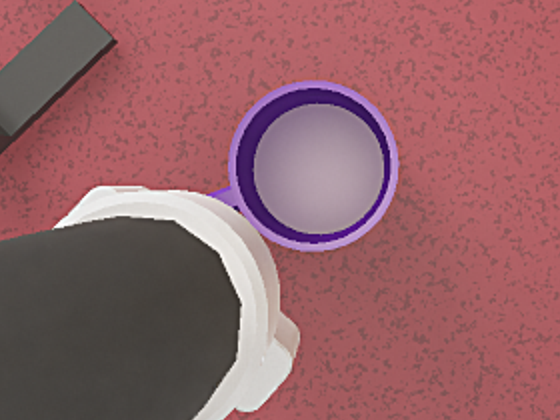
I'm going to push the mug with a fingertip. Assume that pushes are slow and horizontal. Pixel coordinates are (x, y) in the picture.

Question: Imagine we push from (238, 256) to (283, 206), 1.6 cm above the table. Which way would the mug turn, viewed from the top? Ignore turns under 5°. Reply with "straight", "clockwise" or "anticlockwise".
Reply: straight
